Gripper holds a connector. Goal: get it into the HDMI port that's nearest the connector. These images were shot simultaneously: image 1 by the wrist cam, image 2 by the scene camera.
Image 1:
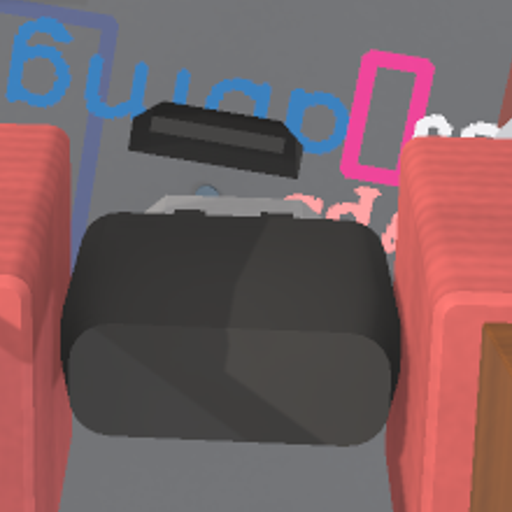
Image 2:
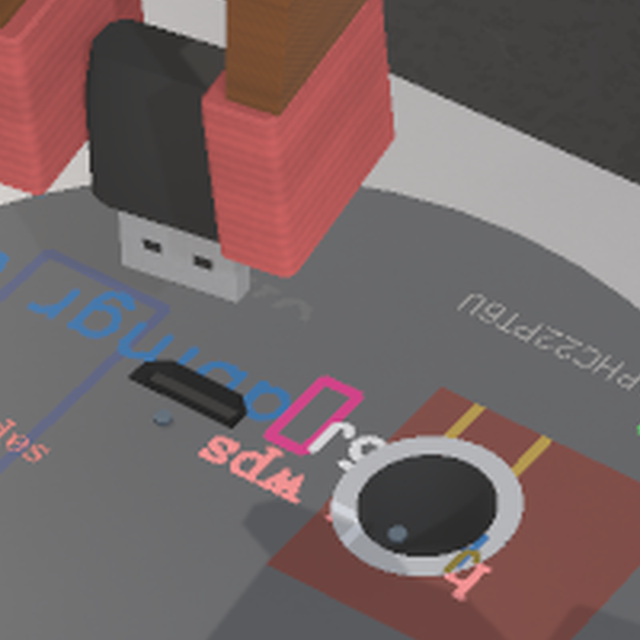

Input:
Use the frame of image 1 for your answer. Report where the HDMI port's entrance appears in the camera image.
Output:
(217, 138)
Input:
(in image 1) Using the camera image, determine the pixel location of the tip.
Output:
(233, 225)
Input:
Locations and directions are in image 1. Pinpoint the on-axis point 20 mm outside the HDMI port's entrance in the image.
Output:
(212, 234)
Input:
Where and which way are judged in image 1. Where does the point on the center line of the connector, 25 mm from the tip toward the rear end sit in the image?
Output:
(229, 358)
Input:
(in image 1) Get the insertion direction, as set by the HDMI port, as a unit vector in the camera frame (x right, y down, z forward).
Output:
[0.08, -0.28, 0.96]
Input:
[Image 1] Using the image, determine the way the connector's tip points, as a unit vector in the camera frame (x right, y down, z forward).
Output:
[0.09, -0.20, 0.98]
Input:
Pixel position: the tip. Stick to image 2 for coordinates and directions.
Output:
(190, 273)
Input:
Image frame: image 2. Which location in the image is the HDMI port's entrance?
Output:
(192, 390)
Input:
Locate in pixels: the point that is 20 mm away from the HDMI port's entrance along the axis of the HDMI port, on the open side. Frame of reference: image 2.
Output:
(176, 256)
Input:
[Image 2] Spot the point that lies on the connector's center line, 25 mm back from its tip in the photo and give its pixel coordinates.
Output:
(179, 86)
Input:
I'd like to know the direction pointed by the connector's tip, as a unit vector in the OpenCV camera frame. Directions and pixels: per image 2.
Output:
[0.02, 0.76, 0.65]
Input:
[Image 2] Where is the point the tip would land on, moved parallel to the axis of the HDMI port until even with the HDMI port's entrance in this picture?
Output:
(204, 394)
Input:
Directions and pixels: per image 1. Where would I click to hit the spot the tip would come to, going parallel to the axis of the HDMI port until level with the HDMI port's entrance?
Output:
(235, 138)
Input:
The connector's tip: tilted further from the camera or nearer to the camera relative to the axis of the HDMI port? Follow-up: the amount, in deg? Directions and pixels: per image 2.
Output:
nearer, 4°
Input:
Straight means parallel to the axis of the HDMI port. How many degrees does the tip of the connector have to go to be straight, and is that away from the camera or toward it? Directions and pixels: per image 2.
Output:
4°, away from the camera
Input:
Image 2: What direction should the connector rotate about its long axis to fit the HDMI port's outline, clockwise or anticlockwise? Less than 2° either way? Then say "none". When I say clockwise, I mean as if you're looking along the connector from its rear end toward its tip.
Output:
clockwise
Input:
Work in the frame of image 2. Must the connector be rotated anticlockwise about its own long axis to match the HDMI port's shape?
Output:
no
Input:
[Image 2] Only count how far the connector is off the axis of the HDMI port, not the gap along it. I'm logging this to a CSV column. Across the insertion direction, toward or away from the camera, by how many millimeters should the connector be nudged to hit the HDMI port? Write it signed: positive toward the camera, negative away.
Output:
-0.9
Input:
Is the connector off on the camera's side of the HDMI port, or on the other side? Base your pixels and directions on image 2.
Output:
the camera's side
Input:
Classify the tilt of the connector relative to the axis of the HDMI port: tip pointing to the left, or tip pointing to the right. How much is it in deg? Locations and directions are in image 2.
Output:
left, 3°
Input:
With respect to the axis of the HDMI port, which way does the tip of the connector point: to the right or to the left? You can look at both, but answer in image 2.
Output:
left
